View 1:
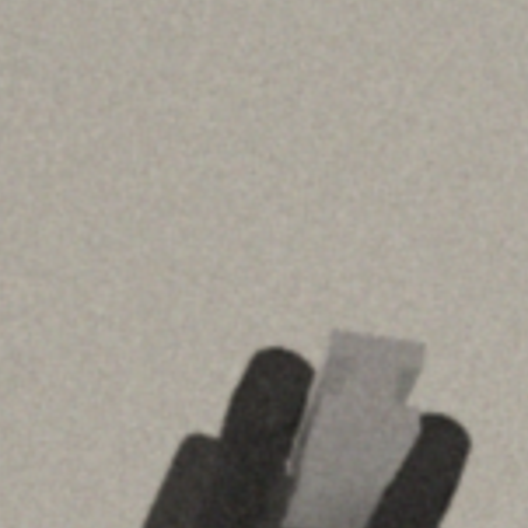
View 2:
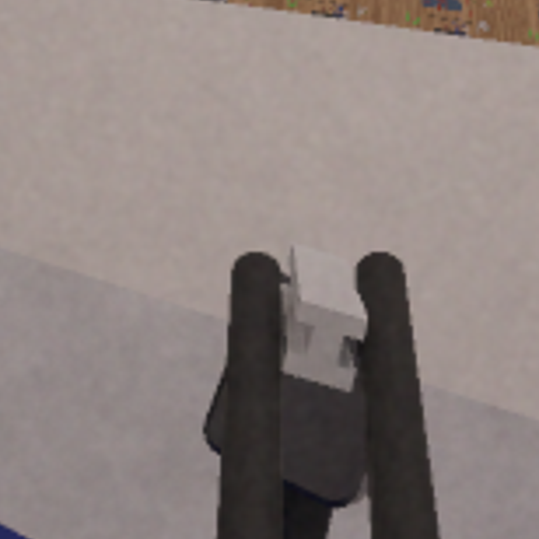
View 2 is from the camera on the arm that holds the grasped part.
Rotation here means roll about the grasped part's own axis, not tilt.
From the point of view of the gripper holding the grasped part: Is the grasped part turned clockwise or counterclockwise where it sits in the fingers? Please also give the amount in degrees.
clockwise, 16 deg

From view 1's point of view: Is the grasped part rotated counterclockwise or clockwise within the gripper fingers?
counterclockwise

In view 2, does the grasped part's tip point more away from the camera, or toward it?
away

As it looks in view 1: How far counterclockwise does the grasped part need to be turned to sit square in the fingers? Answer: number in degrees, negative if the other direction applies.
-16

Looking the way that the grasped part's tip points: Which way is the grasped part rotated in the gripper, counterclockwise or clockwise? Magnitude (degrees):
clockwise, 16 deg

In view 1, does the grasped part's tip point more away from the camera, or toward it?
toward
